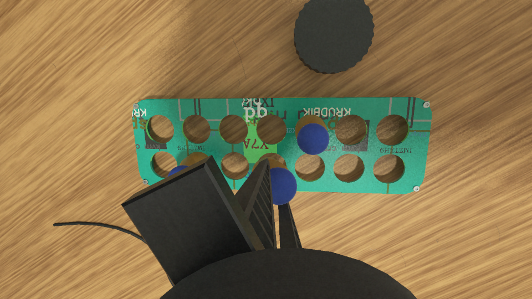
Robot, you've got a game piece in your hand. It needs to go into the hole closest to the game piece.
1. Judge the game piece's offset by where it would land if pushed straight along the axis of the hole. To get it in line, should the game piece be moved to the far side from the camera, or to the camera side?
To the far side from the camera, 1.5 mm.

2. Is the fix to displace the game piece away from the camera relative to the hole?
Yes

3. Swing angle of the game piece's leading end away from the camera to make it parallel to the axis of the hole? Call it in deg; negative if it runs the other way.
-14

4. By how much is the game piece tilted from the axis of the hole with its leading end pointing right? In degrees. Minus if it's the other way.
-9

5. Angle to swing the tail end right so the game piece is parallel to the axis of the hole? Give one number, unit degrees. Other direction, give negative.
-9
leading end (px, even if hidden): (267, 172)
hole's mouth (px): (271, 166)
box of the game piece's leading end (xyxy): [252, 157, 282, 187]
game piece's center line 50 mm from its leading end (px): (278, 185)
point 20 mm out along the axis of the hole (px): (269, 175)
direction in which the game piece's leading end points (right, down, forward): [-0.12, -0.05, 0.99]
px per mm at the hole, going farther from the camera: 1.2
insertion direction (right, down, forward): [0.10, -0.24, 0.97]

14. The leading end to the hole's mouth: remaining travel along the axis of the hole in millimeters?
Unclear at this size: roughly 4 to 27 mm. A closer look would settle it.
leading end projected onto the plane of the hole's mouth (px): (270, 164)
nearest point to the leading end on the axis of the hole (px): (269, 175)
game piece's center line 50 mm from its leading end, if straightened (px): (258, 201)
